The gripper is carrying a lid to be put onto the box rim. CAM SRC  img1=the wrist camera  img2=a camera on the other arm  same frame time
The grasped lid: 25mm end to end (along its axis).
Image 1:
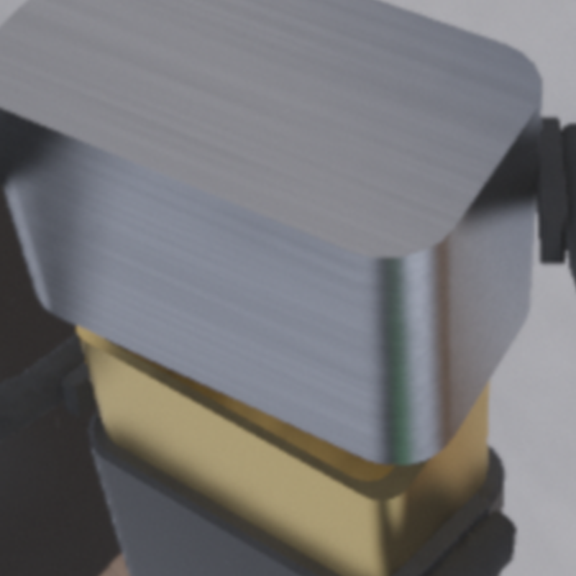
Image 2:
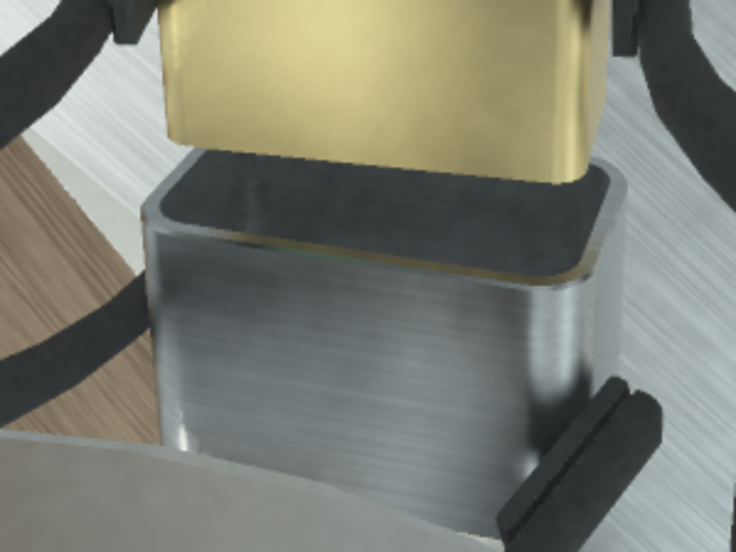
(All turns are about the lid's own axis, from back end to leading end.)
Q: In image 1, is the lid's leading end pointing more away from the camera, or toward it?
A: away
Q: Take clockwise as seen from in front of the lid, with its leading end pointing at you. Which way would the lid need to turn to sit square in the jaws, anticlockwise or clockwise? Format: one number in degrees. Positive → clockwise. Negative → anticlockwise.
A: +26
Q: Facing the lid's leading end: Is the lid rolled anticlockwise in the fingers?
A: yes
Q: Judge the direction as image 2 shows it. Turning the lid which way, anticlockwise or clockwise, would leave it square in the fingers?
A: clockwise
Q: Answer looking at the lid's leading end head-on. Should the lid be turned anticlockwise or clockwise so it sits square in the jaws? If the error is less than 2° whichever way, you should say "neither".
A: clockwise
